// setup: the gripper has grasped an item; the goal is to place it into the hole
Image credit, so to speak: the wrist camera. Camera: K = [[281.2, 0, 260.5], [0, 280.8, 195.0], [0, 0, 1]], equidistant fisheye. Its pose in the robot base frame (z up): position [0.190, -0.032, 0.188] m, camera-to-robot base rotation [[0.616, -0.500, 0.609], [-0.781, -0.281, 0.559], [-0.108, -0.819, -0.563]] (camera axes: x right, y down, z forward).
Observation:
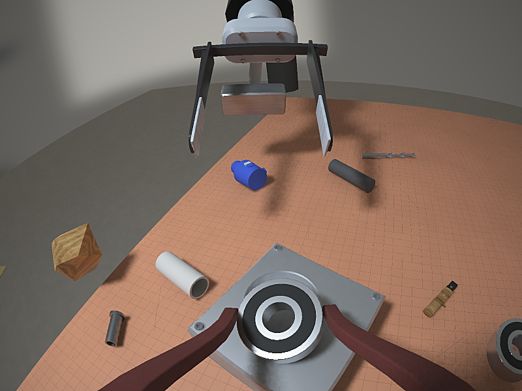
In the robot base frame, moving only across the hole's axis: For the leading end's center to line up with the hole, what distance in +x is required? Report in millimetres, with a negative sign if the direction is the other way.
15

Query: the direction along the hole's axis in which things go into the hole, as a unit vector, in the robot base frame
[0.00, 0.08, -1.00]

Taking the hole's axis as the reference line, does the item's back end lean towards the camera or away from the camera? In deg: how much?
11° towards

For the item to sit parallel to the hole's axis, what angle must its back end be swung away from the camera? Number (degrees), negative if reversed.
11

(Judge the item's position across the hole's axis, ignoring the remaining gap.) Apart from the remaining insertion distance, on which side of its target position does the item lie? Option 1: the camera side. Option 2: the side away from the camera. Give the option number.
1

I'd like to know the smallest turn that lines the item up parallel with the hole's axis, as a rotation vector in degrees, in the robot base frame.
[3, 15, 1]

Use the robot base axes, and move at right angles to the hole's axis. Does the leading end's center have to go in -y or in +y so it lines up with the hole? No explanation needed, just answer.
+y

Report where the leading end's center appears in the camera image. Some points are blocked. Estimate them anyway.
(283, 324)

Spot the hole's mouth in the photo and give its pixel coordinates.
(281, 300)

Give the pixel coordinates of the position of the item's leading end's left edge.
(244, 325)

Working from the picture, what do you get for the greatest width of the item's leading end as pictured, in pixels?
81

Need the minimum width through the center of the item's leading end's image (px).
74

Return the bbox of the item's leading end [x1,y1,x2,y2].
[244, 288, 324, 363]

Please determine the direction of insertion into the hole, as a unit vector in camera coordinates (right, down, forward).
[0.05, 0.80, 0.60]

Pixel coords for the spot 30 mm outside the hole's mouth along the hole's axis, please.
(282, 269)

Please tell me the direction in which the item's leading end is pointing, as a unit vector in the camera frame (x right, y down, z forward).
[0.25, 0.66, 0.71]

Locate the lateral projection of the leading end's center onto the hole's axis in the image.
(282, 295)

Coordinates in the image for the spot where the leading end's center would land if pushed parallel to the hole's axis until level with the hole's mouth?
(283, 328)
